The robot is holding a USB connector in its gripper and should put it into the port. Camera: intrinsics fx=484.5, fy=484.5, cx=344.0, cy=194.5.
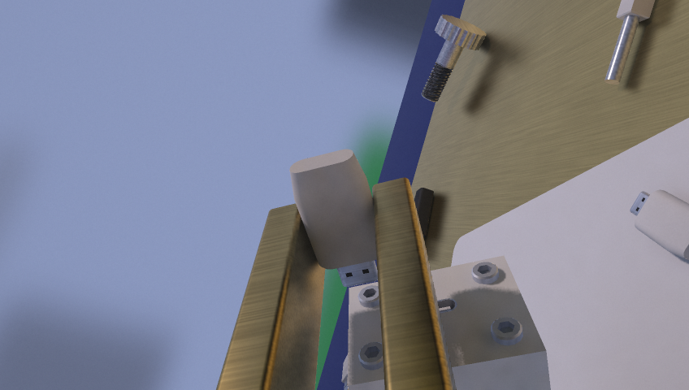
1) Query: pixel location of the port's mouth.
[434, 307]
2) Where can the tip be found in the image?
[361, 281]
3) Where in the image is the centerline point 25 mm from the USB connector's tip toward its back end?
[328, 183]
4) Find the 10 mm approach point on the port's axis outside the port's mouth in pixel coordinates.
[425, 272]
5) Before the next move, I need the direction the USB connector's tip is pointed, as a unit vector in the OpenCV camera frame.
[0.27, 0.84, 0.47]
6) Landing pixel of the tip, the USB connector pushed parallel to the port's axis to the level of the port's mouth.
[370, 308]
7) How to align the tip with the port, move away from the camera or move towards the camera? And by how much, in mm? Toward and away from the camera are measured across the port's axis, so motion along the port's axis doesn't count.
towards, 5 mm
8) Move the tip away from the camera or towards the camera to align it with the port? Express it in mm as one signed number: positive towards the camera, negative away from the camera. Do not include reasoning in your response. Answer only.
5
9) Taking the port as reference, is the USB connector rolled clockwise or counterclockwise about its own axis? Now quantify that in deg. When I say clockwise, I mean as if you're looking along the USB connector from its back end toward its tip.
0 deg
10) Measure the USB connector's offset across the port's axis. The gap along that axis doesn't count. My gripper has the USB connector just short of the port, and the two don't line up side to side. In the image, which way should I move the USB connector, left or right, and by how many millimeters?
Right, 13 mm
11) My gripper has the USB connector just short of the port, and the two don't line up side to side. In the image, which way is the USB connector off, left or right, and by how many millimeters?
Left, 13 mm
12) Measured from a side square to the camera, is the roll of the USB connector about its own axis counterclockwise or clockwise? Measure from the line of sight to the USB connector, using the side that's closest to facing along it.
clockwise
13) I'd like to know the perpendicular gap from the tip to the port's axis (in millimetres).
14 mm
